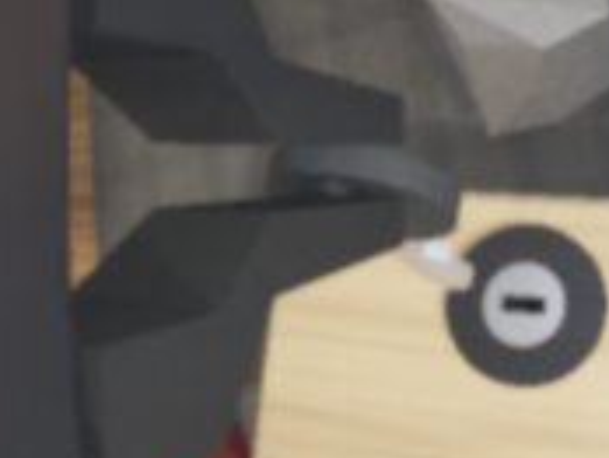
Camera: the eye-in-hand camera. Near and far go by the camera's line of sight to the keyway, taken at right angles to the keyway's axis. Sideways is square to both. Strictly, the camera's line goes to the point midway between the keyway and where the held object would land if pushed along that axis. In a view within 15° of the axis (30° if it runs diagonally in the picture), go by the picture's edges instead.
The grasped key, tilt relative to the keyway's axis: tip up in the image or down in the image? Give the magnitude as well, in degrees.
down, 7.3 degrees
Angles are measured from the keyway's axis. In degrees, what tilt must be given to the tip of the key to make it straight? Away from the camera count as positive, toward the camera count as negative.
+3.1°
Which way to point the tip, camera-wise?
Away from the camera.
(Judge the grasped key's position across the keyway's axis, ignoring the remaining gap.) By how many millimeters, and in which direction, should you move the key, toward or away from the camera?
6.1 mm toward the camera
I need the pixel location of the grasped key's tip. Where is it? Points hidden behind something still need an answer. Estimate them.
(456, 280)
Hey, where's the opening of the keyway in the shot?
(523, 304)
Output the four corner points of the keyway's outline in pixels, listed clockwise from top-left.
(502, 293), (547, 297), (545, 315), (500, 311)
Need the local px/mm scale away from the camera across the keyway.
6.2
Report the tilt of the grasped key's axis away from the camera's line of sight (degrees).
24.8 degrees
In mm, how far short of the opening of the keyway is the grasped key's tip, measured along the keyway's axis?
15.1 mm
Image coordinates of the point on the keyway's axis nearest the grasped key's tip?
(495, 291)
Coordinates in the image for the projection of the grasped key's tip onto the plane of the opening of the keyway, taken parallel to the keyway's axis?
(487, 294)
